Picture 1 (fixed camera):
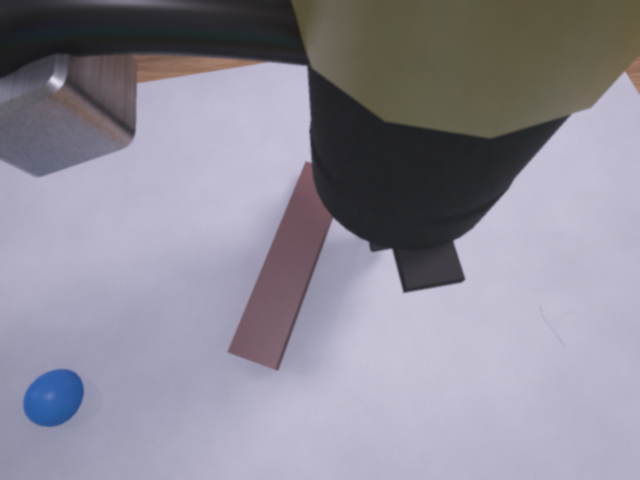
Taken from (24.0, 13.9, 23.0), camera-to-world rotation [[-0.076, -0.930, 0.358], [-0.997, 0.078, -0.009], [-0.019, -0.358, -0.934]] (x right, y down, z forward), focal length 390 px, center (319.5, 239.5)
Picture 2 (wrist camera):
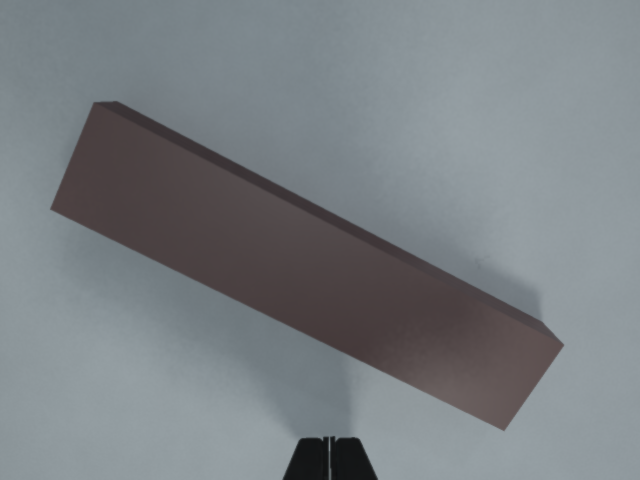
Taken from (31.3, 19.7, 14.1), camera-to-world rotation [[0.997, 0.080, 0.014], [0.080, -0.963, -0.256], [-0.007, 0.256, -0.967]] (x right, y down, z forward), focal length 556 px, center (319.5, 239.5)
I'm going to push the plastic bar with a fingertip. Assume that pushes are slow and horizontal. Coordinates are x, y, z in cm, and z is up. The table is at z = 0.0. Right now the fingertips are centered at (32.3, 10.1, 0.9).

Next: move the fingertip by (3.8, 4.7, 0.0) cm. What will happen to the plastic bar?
It slides, and turns counterclockwise by about 25° (seen from above).

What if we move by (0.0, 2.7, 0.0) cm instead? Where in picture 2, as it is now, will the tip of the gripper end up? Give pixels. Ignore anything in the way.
(338, 366)
